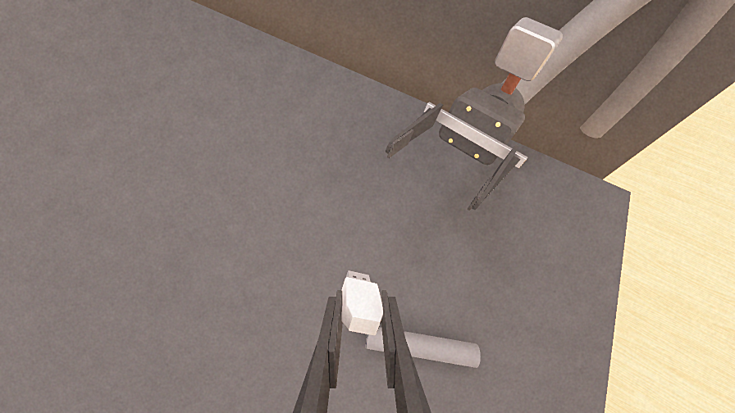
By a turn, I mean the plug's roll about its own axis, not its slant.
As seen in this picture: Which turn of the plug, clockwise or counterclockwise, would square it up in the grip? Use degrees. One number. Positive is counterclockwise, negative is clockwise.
+16
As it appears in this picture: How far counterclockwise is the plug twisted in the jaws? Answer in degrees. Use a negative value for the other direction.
-16
